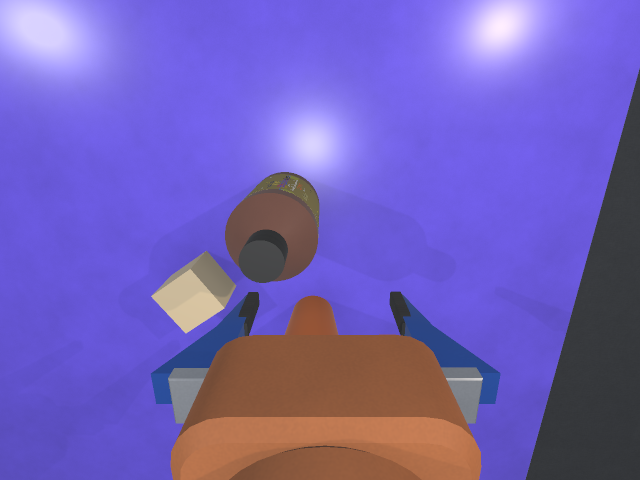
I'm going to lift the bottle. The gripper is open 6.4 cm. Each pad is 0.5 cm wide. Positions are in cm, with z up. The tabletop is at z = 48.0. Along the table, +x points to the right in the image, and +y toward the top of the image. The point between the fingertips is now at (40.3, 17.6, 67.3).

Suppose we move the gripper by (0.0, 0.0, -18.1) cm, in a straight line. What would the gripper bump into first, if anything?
The bottle

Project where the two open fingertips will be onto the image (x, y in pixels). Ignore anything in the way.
(290, 210) and (357, 209)

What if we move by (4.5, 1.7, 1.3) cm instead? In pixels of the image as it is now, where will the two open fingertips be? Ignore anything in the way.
(354, 278) and (499, 278)

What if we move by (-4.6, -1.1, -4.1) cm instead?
(196, 282) and (301, 281)

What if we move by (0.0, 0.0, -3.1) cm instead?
(268, 272) and (380, 272)

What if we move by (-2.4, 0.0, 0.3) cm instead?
(208, 301) and (340, 300)

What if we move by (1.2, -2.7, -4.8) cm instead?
(292, 300) and (392, 300)

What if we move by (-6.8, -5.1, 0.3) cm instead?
(136, 386) and (256, 386)

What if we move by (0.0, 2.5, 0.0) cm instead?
(256, 251) and (392, 250)

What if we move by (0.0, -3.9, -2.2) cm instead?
(269, 340) and (378, 340)
